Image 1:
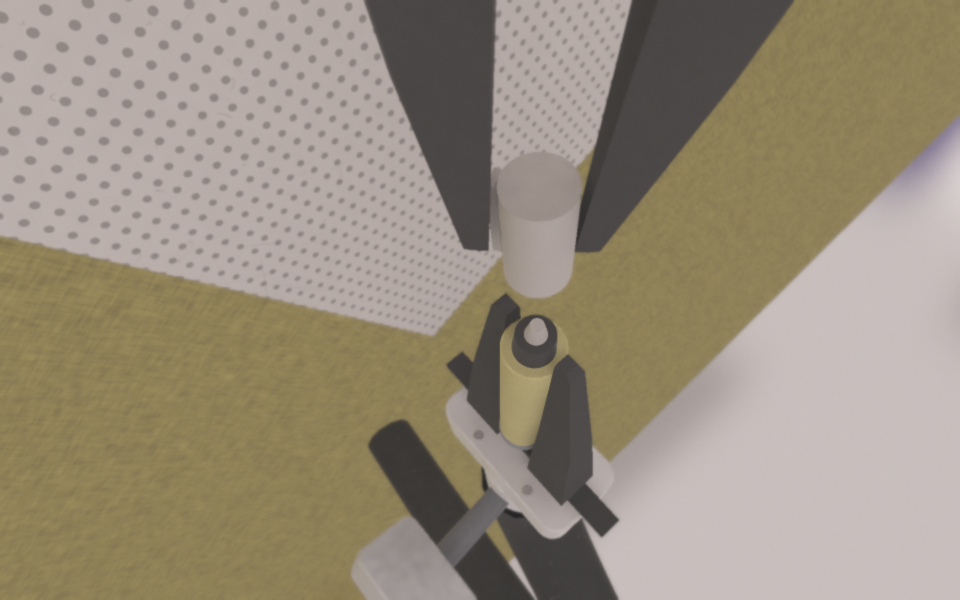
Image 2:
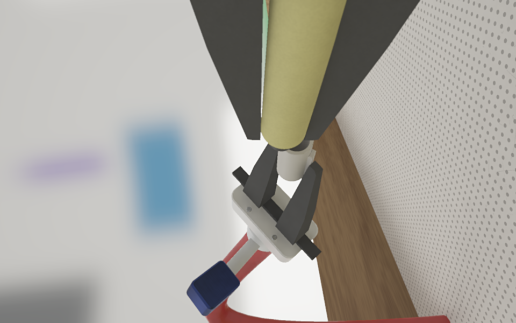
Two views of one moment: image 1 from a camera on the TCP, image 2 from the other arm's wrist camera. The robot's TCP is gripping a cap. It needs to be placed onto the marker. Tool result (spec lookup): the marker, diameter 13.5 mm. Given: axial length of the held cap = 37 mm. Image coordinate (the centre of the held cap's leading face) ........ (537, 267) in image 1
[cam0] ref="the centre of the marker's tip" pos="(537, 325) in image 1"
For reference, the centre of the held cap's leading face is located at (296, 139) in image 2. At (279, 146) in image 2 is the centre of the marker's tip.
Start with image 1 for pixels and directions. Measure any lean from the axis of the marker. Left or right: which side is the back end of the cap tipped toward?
Left

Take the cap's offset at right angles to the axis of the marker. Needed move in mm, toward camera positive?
12.9 mm

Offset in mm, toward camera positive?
-12.9 mm

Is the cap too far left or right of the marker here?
left

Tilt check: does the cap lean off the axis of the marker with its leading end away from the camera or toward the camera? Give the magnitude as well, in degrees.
Toward, 1 degree

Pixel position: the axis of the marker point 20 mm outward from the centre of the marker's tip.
(541, 293)

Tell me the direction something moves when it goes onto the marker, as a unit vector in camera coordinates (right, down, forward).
[0.03, 0.42, 0.91]

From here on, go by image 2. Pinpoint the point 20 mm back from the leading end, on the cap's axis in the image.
(293, 156)

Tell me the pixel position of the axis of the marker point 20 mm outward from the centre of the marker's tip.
(276, 163)

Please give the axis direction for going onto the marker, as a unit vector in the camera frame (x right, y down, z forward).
[0.03, -0.42, -0.91]

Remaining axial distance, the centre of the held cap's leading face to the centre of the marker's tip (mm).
8.4 mm

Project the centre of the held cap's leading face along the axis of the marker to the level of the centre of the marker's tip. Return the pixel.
(298, 131)

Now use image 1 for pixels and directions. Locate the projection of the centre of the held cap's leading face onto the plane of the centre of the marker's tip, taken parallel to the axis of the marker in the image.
(536, 281)
